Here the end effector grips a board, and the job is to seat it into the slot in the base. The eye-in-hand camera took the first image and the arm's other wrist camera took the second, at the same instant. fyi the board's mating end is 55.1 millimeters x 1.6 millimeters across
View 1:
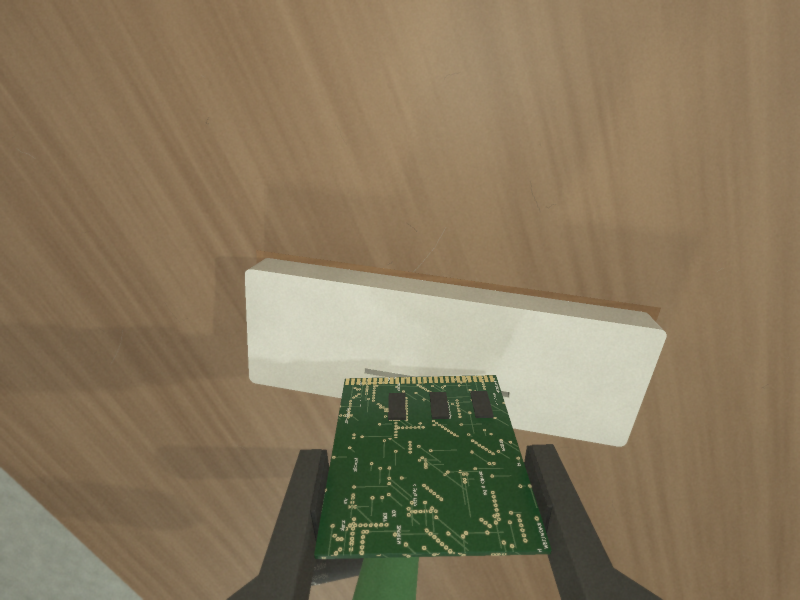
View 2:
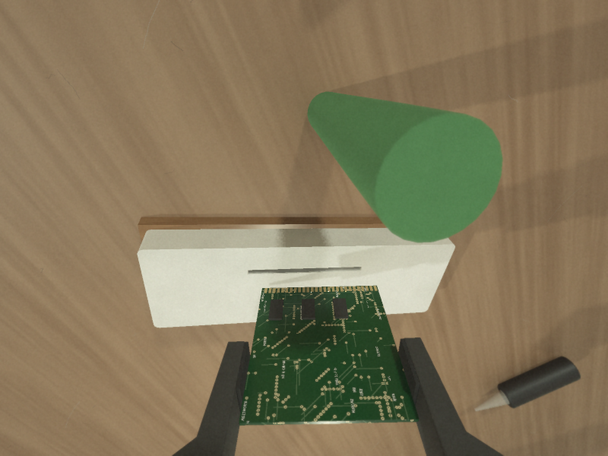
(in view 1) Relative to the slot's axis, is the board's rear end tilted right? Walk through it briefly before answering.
Leading end at (420, 378)
50 mm back along its center line: (428, 497)
If it were straight, that would be at (399, 480)
The difference has a component of 31.5 px right
At about 3.84 px/mm, that's 31.5 / 3.84 = 8.2 mm
Its rear end leans asin(8.2 / 50) = 9° that way, so its leading end points left
Answer: Yes
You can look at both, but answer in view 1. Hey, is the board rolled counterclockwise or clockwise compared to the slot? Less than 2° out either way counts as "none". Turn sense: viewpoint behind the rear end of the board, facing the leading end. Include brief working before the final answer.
Across its leading end, its midline runs from (347, 379) to (493, 376)
Matched to the slot, that would run from (346, 372) to (492, 383)
So it's rolled about 7° counterclockwise
Answer: Counterclockwise
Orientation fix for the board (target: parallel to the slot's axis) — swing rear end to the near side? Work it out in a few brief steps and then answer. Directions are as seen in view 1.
If it were straight, the board would be seen about 32° from end-on
It's seen about 38° from end-on
Its rear end leans 38 - 32 = 6° to the far side, so its leading end points to the near side
Answer: Yes
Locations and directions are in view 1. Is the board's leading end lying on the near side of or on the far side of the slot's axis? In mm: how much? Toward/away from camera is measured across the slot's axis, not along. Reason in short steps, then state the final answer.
View 1: leading end at (420, 378), slot at (435, 383)
View 2: leading end at (319, 287), slot at (306, 270)
Let g be the gap along the axis, d the offset away from view 1's camera, and s the offset to the right in view 1
s ≈ -6.0 mm
In view 1 it looks -0.9 mm out along the axis: 0.54 g + 0.84 d + 0.03 s = -0.9
In view 2 it looks 9.5 mm out along the axis: 0.68 g - 0.7 d - 0.22 s = 9.5
Solving: g = 6.7 mm, d = -5.2 mm
Answer: Near side, 5.2 mm
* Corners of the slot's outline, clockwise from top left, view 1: (365, 368), (509, 392), (508, 397), (364, 373)
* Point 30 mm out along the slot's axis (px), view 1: (428, 433)
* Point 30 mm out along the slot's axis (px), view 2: (318, 319)
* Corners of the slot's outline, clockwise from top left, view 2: (248, 270), (361, 267), (360, 270), (248, 274)
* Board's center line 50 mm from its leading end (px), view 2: (325, 378)
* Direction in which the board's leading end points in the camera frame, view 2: [-0.01, -0.47, 0.88]
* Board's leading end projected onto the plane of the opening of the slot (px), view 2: (316, 278)
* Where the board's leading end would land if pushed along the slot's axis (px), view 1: (422, 368)
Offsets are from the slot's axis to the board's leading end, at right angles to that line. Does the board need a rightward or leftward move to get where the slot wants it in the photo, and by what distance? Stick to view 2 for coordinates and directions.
Leftward, 4.1 mm
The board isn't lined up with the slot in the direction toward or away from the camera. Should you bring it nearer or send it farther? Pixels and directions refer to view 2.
Nearer
